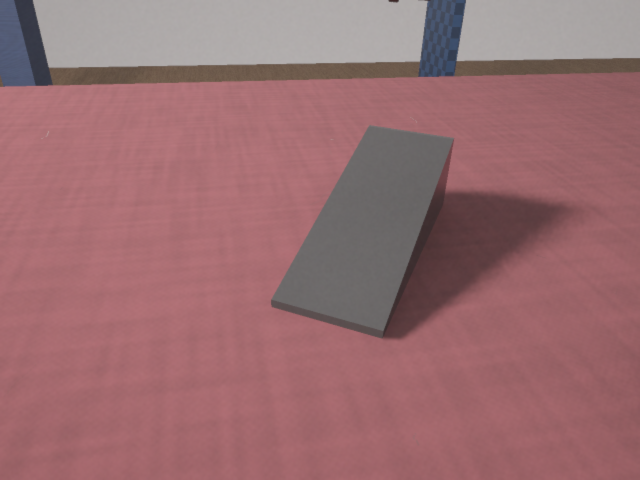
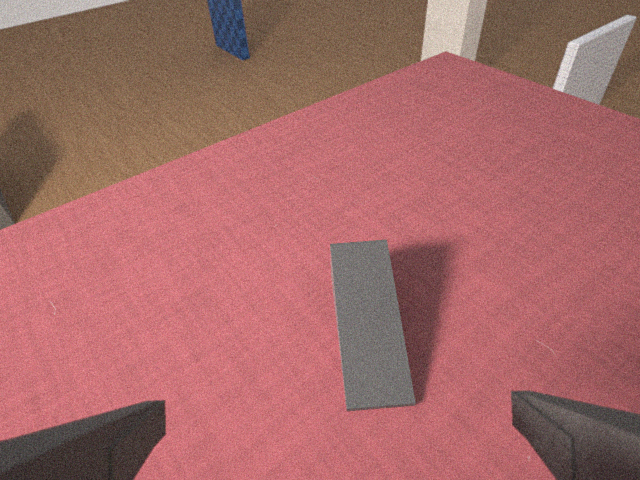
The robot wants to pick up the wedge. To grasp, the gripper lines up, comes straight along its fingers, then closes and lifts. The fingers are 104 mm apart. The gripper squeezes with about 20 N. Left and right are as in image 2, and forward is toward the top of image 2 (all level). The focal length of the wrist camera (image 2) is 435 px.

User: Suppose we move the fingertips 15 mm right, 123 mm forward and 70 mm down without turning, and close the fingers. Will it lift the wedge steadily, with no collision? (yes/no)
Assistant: no
